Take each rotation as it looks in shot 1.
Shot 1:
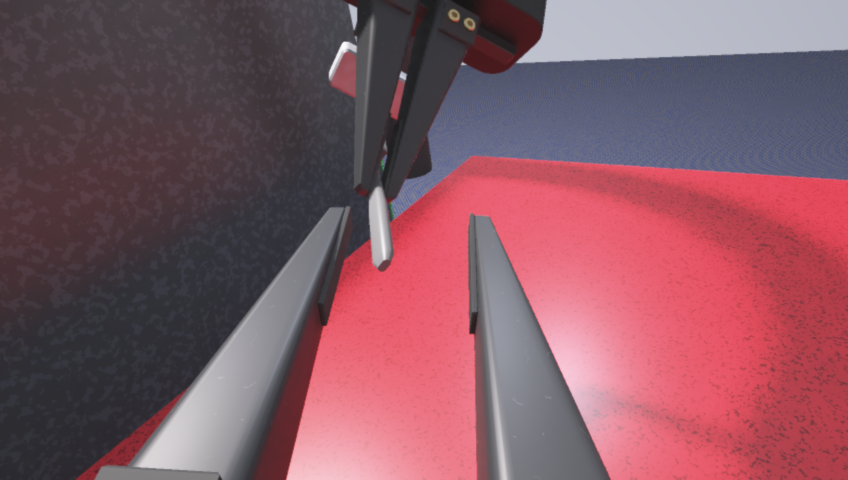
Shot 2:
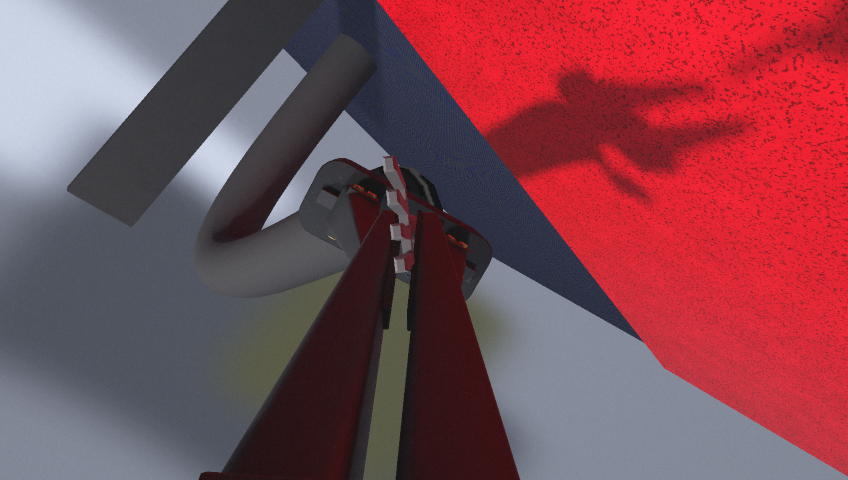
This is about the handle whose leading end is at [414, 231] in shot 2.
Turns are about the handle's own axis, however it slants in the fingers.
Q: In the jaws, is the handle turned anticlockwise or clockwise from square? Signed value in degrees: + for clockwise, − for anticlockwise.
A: 9.6
